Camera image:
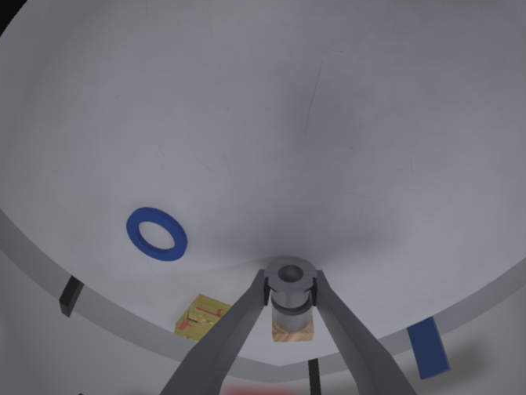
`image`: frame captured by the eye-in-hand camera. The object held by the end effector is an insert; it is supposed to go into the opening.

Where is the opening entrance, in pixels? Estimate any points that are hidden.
(292, 296)
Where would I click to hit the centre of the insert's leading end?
(290, 293)
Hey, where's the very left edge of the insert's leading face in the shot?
(272, 293)
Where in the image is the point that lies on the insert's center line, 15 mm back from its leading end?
(290, 278)
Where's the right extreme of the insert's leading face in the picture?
(308, 293)
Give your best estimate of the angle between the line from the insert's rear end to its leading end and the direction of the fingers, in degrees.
72°
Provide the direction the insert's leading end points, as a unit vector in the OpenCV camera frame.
[-0.02, 0.84, 0.54]
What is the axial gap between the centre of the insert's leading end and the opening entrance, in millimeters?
5 mm
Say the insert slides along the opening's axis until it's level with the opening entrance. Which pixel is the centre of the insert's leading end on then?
(290, 297)
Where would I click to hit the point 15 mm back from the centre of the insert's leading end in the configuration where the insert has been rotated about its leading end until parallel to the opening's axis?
(290, 281)
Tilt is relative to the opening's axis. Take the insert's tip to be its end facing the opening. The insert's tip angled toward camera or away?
toward
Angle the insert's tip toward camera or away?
away
